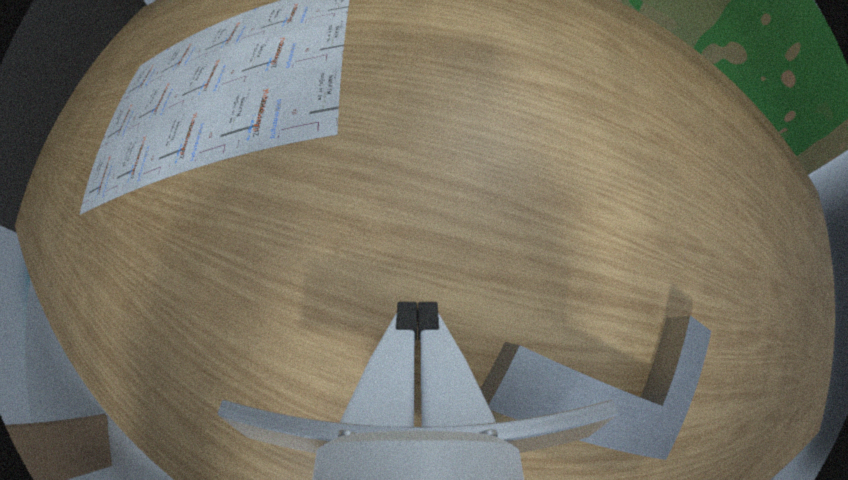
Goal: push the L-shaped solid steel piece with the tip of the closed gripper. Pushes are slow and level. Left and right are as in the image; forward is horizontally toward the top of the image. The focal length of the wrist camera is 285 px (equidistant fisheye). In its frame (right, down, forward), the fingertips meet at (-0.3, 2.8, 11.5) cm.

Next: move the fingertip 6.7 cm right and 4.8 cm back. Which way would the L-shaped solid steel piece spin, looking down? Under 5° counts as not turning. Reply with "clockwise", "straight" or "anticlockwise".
anticlockwise

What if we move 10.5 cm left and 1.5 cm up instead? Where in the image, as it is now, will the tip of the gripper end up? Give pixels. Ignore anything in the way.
(189, 290)
